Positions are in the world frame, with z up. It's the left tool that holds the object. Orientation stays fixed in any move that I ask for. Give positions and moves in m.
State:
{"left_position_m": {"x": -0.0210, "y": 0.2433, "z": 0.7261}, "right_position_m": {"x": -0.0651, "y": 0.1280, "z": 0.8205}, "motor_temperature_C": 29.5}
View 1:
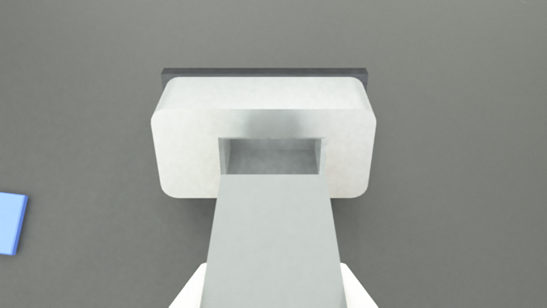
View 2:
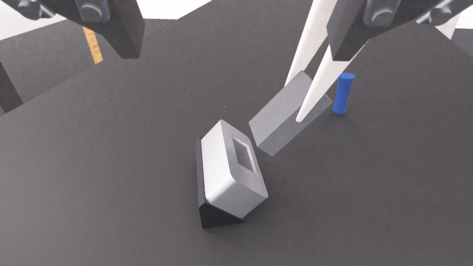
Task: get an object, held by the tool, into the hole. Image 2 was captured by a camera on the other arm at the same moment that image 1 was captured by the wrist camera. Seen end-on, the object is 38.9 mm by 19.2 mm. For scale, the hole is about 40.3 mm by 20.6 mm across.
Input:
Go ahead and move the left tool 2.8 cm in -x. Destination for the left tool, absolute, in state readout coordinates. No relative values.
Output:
{"x": -0.0490, "y": 0.2433, "z": 0.7261}
